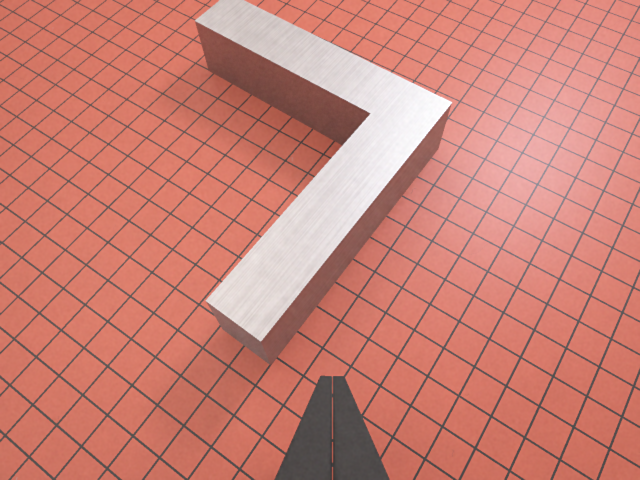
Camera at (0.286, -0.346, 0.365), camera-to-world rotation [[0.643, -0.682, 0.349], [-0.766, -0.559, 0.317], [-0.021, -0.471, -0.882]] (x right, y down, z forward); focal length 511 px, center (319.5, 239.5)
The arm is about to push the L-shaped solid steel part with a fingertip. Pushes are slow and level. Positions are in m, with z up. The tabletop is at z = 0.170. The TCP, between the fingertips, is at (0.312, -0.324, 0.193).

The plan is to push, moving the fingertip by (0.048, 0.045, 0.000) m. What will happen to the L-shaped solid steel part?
It slides, and turns clockwise by about 10° (seen from above).
